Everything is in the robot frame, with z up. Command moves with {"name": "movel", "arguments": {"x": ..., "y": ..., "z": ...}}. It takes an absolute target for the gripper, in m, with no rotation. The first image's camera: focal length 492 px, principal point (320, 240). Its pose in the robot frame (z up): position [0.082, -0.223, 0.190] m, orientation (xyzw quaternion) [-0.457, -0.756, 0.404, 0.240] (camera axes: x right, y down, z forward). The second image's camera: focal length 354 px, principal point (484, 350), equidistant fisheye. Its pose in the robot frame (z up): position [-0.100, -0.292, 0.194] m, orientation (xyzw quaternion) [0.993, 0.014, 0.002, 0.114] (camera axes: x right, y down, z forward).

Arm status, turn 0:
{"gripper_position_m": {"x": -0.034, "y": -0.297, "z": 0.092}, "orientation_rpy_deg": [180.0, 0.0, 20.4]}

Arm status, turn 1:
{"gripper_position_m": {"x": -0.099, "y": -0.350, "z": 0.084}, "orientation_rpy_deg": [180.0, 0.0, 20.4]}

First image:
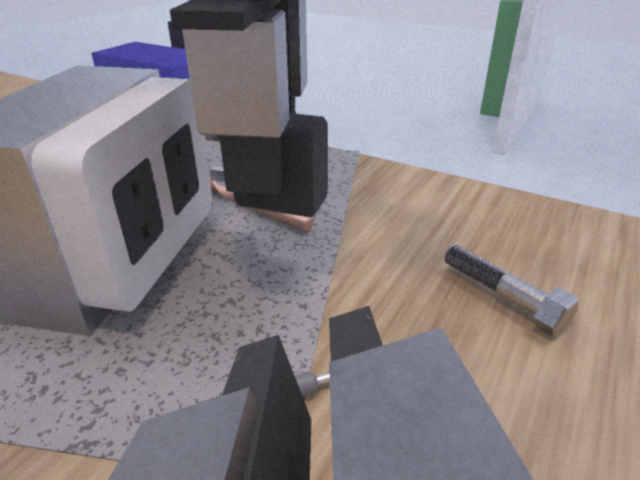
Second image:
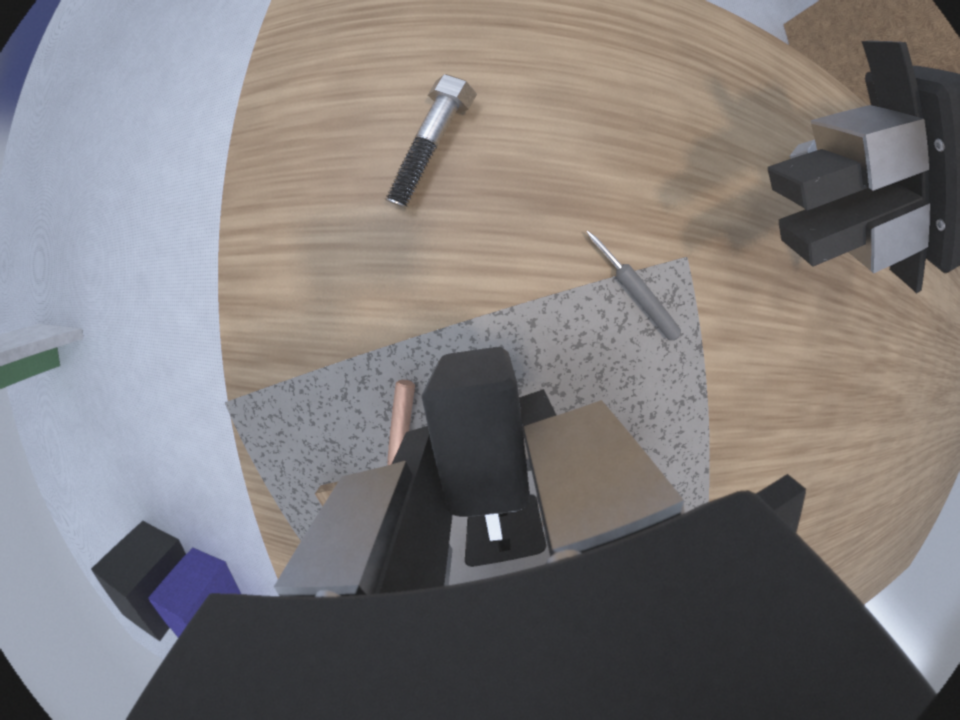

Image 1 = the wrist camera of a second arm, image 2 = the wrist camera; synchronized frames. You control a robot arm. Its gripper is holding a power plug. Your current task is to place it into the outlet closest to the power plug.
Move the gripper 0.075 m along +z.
{"name": "movel", "arguments": {"x": -0.099, "y": -0.350, "z": 0.159}}
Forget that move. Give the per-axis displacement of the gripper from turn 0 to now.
{"x": -0.065, "y": -0.053, "z": -0.008}
